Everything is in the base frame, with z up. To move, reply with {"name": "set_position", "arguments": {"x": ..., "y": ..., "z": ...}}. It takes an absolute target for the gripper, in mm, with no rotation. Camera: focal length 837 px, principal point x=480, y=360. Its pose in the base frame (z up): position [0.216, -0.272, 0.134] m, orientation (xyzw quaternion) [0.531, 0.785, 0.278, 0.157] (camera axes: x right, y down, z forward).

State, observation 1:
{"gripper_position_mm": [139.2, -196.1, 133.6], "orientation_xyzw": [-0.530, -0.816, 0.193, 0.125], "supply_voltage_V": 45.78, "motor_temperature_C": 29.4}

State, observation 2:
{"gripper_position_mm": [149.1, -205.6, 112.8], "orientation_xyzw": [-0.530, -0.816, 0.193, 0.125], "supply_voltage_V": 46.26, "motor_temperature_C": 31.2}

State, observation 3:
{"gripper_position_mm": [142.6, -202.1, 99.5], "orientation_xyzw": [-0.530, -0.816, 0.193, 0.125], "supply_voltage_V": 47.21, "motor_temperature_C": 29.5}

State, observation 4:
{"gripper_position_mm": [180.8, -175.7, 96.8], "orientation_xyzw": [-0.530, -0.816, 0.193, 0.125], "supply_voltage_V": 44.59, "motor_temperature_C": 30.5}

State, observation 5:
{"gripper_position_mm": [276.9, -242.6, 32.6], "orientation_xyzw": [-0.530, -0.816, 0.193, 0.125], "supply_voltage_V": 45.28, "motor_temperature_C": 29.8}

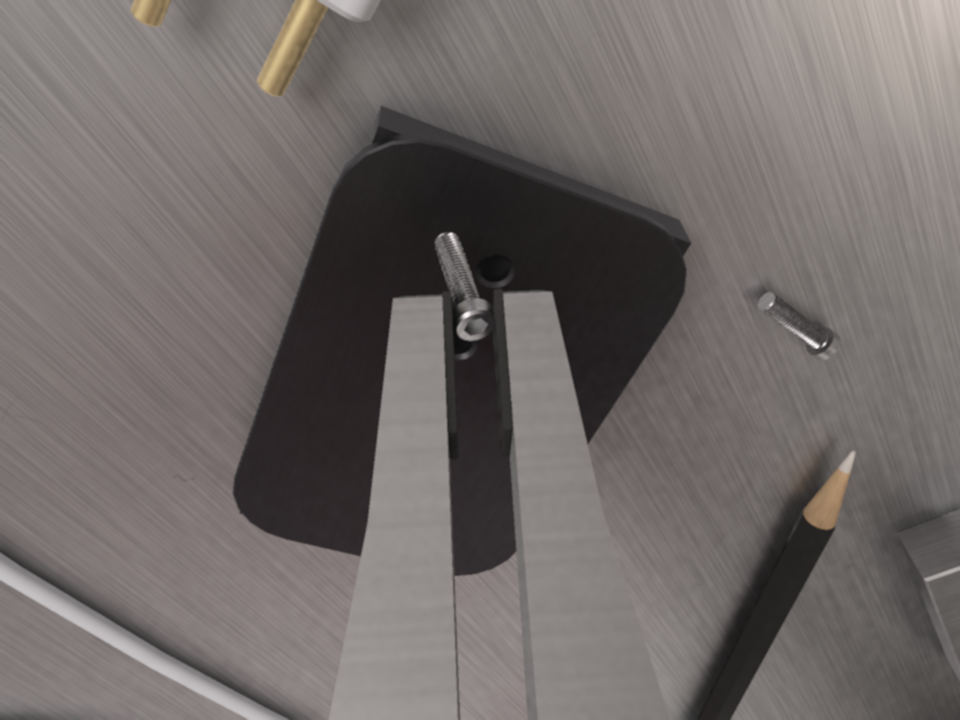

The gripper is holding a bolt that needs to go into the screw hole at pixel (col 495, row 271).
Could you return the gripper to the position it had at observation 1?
{"name": "set_position", "arguments": {"x": 139.2, "y": -196.1, "z": 133.6}}
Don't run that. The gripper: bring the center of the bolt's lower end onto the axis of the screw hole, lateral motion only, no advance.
{"name": "set_position", "arguments": {"x": 282.6, "y": -231.4, "z": 32.6}}
